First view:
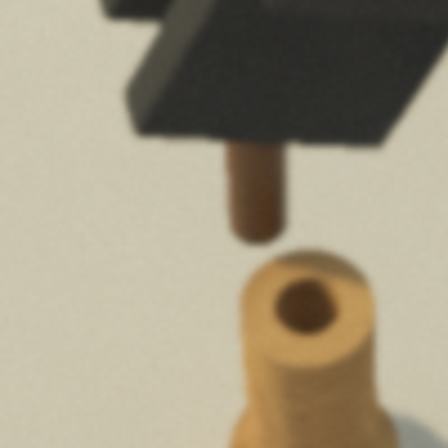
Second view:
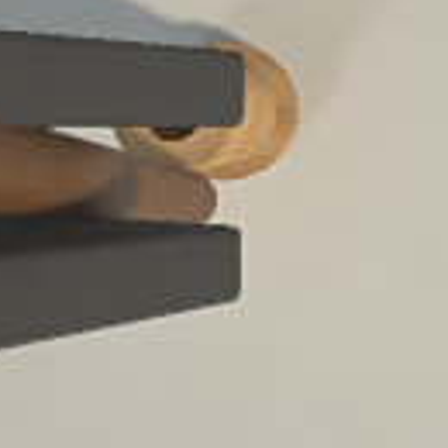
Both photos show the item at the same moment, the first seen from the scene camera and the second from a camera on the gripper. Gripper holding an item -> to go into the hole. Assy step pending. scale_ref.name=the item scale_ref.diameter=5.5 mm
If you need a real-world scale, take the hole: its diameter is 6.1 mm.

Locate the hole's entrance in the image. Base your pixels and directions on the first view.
(307, 306)
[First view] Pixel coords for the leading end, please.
(258, 219)
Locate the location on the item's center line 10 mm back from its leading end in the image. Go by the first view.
(256, 167)
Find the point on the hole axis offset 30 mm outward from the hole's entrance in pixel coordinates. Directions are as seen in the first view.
(297, 114)
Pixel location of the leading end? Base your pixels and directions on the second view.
(188, 200)
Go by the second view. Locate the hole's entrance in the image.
(171, 110)
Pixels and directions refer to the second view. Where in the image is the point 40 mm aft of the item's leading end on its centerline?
(51, 174)
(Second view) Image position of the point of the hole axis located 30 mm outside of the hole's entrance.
(74, 109)
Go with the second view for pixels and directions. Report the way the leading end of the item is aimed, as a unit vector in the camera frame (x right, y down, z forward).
[0.04, 0.14, 0.99]
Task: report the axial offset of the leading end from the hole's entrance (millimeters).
2 mm
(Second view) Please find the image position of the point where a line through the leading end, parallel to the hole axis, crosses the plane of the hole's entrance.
(194, 198)
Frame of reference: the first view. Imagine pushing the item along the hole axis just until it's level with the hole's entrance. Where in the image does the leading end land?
(259, 234)
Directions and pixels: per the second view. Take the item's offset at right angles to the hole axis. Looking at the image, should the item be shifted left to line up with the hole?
Yes
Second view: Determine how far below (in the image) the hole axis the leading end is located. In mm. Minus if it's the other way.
8
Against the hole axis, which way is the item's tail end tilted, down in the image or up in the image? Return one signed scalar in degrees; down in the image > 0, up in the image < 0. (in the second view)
-6
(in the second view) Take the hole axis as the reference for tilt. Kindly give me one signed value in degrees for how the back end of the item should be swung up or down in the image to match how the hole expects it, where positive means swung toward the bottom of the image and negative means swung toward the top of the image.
+6°
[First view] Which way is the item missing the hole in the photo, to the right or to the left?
It's missing it to the left.
